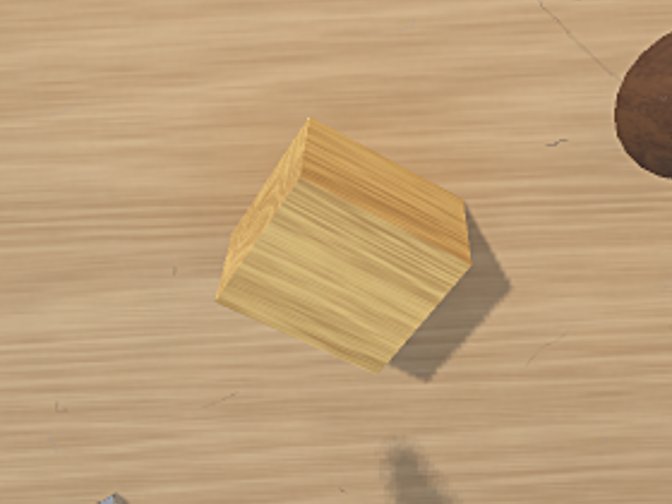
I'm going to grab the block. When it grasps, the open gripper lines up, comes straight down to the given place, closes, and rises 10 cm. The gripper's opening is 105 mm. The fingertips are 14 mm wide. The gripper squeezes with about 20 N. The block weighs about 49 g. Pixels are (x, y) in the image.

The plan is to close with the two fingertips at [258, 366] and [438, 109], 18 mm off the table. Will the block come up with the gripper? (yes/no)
yes
